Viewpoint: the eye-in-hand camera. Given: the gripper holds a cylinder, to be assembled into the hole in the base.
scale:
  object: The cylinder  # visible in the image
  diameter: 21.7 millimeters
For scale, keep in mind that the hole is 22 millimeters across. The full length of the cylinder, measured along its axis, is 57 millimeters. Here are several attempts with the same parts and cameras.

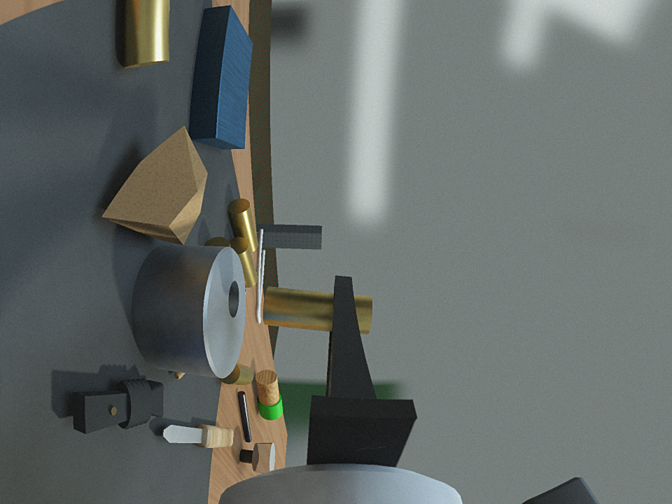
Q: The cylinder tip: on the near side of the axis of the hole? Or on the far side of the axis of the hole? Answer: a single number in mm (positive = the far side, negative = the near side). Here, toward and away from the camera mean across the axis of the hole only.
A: -4.9
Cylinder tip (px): [267, 305]
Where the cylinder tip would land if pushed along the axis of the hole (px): [231, 303]

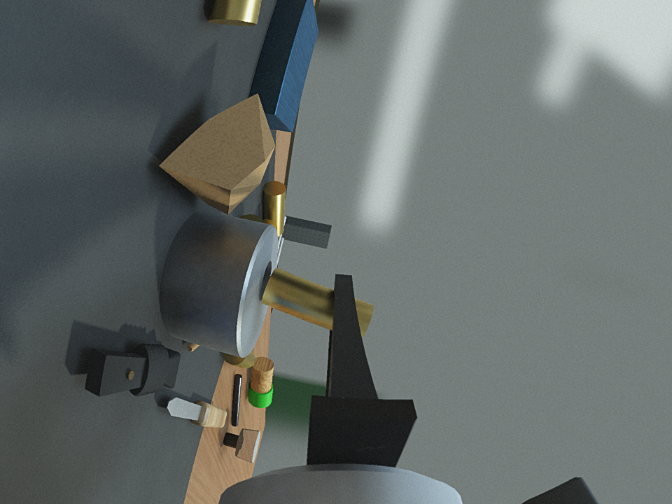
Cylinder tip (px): [269, 285]
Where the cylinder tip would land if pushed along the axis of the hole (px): [264, 284]
